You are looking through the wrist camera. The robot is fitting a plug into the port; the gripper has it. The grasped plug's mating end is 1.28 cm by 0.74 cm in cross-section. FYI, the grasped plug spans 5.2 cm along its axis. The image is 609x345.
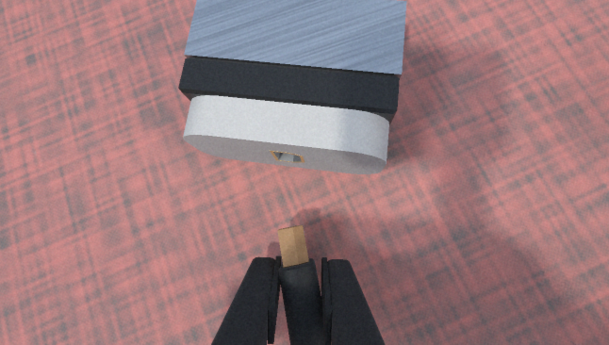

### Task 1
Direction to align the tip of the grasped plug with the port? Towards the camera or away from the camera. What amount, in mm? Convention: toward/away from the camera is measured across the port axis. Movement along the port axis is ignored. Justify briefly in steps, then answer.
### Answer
Leading end at (290, 227), port at (288, 157)
Gap along the axis ≈ 21.1 mm
Pushed straight in, it lands at (299, 159)
Its miss has a component of 0.3 px away from the camera
Scale that way ≈ 0.58 px/mm
Offset = 0.3 / 0.58 = 0.5 mm
Answer: Towards, 0.5 mm
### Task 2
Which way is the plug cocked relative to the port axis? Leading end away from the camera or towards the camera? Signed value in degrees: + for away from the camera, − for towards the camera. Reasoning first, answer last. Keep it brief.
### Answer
If it were straight, the plug would be seen about 89° from end-on
It's seen about 90° from end-on
Its rear end leans 90 - 89 = 1° away from the camera, so its leading end points towards the camera
Answer: -1
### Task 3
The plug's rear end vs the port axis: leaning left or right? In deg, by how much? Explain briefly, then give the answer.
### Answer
Leading end at (290, 227)
30 mm back along its center line: (308, 333)
If it were straight, that would be at (275, 334)
The difference has a component of 32.6 px right
At about 3.49 px/mm, that's 32.6 / 3.49 = 9.3 mm
Its rear end leans asin(9.3 / 30) = 18° that way, so its leading end points left
Answer: Right, 18 deg
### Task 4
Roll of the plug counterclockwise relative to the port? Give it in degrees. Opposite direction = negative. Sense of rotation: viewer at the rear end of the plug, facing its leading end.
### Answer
-4
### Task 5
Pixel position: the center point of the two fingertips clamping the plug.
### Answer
(301, 270)
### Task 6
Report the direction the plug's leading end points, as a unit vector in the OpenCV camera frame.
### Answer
[-0.18, -0.95, 0.24]
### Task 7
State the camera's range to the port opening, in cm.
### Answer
12.6 cm
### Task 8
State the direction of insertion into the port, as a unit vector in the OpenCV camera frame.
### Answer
[0.13, -0.95, 0.27]
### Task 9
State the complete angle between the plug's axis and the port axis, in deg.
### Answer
18 deg
